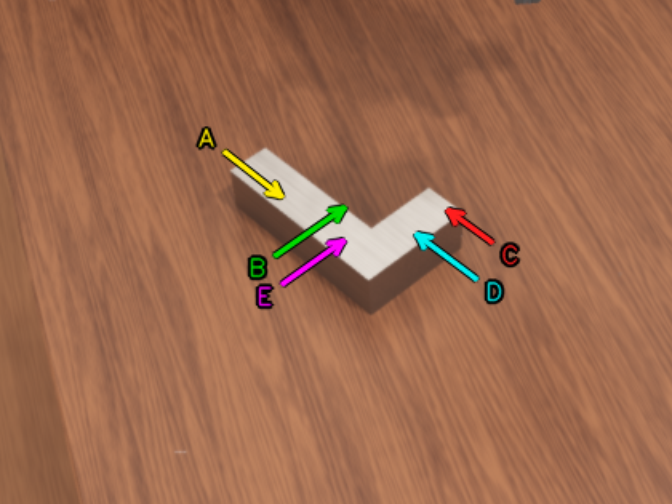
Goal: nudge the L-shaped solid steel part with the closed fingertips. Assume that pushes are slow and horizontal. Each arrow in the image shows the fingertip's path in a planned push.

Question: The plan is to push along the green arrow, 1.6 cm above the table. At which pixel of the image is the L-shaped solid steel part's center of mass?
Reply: [344, 231]

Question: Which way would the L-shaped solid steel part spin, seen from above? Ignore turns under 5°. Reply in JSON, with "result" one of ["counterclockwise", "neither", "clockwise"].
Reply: {"result": "clockwise"}
